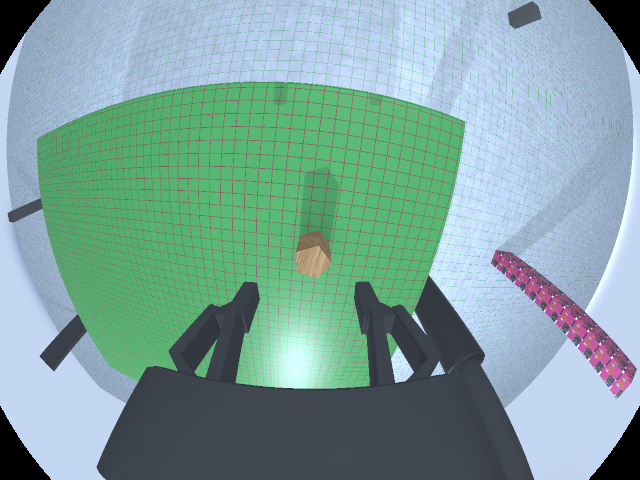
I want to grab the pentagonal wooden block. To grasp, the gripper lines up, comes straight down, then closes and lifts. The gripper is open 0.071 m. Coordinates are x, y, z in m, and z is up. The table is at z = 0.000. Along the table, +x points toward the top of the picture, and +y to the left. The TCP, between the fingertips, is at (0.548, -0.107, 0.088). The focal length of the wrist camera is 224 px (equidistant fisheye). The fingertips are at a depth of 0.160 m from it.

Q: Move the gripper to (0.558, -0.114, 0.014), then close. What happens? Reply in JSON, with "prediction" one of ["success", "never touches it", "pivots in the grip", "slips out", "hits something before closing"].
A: {"prediction": "success"}
